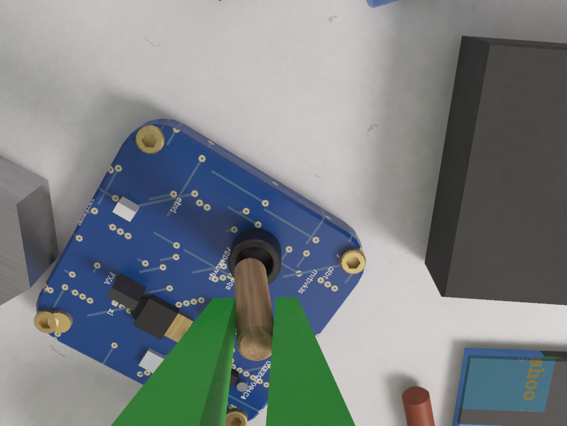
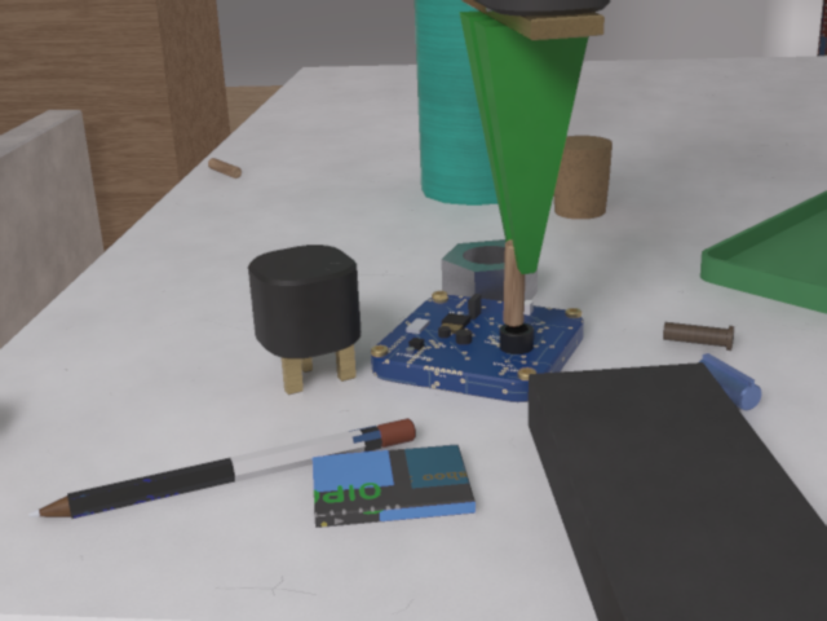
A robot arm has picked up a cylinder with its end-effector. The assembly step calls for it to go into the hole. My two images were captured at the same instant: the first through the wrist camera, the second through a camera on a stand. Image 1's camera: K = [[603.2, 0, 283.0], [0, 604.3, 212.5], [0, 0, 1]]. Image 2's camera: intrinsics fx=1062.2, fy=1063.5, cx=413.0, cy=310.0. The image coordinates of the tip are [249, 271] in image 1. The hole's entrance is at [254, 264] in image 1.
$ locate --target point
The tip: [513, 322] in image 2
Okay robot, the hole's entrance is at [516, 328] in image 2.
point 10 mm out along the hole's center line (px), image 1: [252, 282]
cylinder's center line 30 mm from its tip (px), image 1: [256, 335]
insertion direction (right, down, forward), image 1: [0.01, -0.34, 0.94]
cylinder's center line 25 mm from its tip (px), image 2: [515, 263]
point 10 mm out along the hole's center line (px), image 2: [516, 304]
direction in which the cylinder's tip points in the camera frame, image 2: [0.02, 0.88, 0.48]
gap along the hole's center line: 2 mm
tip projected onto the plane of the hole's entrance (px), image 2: [513, 327]
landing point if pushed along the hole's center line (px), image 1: [250, 267]
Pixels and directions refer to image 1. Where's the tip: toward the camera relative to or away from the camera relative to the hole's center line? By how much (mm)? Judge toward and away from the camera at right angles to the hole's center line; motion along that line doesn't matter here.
away, 1 mm
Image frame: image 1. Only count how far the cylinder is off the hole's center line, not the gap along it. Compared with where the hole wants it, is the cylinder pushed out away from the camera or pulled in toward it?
Pushed out
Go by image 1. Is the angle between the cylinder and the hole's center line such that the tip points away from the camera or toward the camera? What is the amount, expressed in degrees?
away, 1°
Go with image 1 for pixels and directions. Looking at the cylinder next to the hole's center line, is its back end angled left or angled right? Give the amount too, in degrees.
right, 6°
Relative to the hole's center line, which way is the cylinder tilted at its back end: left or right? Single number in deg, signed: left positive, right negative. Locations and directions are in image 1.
-6
